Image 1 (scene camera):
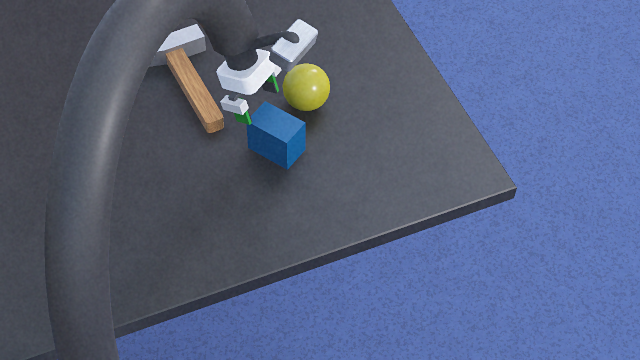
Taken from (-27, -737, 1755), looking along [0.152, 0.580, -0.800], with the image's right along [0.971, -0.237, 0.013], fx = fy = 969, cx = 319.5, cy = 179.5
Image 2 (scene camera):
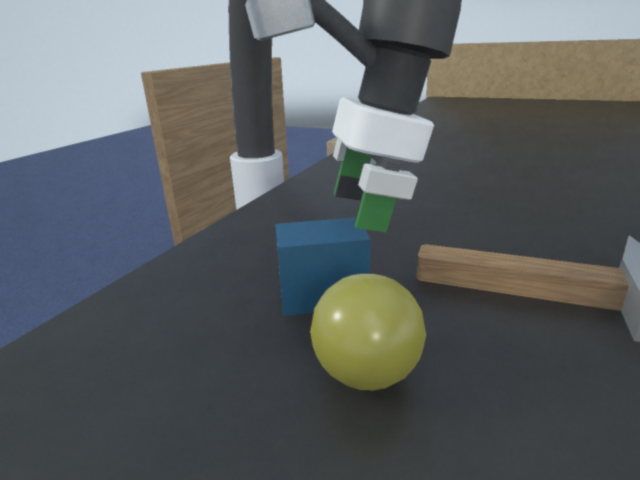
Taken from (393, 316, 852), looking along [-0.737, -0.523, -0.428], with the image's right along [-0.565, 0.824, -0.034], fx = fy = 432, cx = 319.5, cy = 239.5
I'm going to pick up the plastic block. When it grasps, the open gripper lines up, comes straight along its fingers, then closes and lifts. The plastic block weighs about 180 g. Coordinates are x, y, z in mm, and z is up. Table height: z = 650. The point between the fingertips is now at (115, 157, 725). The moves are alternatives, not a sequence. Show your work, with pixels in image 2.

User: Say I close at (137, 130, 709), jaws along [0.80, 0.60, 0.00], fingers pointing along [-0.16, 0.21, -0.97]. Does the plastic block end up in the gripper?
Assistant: Open fingertips: (313, 218) and (316, 249)
Their height above the table: 59 mm
Way in: clear.
The fingers overlap it by 4 mm from their tips.
Width at the pads: 45 mm
Once gripped, the pads press on it about 10° from head-on.
Weight: about 180 g
Center of mass: (321, 264)
The pads can hold that.
Answer: Yes

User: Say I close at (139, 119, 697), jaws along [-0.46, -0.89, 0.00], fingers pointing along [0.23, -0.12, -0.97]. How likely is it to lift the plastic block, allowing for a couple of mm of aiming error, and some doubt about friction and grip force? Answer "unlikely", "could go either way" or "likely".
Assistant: Open fingertips: (288, 230) and (320, 258)
Their height above the table: 47 mm
Way in: a finger hits the plastic block at (339, 239).
Answer: unlikely
